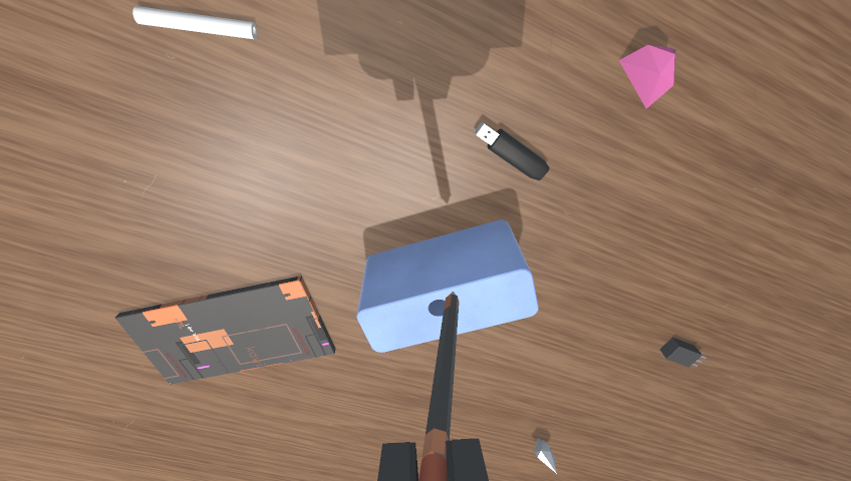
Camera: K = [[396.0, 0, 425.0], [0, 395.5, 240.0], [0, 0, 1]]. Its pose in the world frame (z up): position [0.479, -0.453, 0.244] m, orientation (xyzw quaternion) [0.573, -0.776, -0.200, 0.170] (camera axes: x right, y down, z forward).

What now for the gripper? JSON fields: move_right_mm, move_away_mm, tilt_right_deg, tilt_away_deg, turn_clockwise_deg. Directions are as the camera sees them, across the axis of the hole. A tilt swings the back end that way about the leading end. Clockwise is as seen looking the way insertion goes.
{"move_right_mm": -9.3, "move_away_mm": 13.6, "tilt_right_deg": 7, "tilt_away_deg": 14, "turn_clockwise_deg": 0}
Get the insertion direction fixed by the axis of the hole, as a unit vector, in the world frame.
[0.00, 0.00, -1.00]
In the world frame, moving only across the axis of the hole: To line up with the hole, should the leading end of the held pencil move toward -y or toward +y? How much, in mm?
11.4 mm +y
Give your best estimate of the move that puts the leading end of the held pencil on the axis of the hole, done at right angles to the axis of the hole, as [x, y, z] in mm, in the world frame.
[-11.9, 11.4, 0.0]
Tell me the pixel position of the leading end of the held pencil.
(453, 291)
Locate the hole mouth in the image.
(439, 308)
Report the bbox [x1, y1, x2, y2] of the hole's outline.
[428, 299, 449, 316]
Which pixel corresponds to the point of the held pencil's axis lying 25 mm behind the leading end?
(450, 312)
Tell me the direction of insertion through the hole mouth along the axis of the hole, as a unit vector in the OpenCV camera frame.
[-0.03, -0.51, 0.86]
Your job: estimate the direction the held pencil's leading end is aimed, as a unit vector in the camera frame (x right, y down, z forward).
[0.11, -0.30, 0.95]
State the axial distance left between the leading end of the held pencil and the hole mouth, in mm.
3.6
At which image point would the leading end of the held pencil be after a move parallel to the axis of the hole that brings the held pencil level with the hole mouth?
(452, 288)
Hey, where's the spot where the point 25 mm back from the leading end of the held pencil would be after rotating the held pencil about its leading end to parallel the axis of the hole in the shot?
(457, 321)
